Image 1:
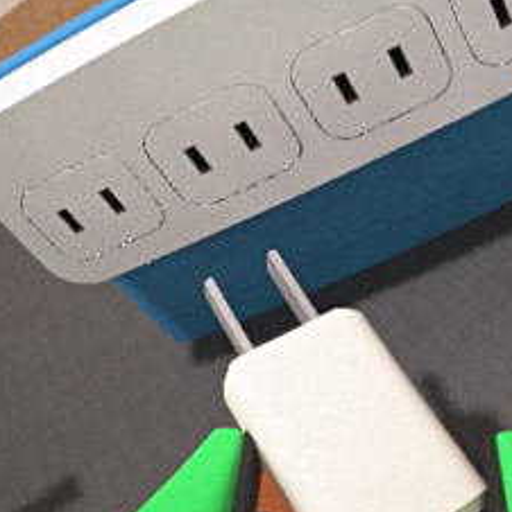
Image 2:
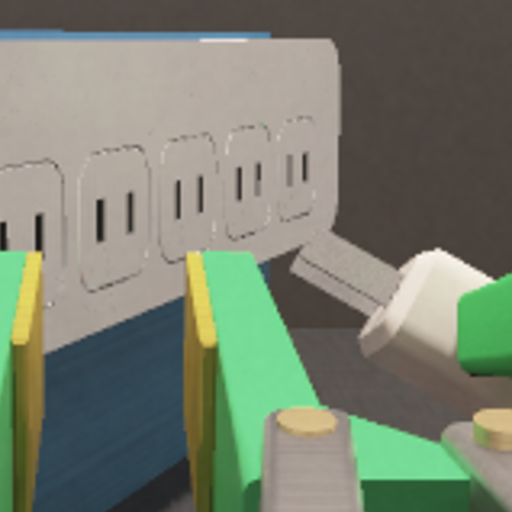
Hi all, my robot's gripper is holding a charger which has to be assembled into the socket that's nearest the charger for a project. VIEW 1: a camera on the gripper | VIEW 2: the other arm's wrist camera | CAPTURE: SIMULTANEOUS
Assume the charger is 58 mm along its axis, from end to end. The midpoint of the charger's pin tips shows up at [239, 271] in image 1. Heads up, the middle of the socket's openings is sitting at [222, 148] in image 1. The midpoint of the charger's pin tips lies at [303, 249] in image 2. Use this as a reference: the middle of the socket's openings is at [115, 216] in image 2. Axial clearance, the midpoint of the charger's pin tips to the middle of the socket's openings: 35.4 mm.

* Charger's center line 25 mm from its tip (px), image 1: [311, 387]
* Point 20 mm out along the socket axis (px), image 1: [221, 206]
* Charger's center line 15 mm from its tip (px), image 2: [379, 292]
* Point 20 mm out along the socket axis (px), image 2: [217, 222]
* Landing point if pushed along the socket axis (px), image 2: [118, 237]
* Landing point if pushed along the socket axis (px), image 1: [237, 159]
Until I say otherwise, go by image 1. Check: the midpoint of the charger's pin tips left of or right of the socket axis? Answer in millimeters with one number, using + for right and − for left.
+3.2
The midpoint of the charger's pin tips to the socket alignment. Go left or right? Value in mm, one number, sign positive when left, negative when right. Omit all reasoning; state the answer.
+3.2
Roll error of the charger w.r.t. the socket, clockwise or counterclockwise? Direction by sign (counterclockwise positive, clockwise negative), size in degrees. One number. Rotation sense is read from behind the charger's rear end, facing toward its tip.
-27
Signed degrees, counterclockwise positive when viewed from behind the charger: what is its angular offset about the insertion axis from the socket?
-27
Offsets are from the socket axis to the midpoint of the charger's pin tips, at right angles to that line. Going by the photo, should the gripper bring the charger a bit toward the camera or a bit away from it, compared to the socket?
A bit toward the camera, 2.8 mm.
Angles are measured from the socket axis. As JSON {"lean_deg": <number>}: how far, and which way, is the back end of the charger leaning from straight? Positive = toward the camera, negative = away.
{"lean_deg": -19}
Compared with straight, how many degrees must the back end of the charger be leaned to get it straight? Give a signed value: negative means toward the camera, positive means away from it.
-19°
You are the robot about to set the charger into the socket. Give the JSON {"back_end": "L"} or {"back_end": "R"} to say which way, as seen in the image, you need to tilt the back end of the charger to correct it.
{"back_end": "L"}
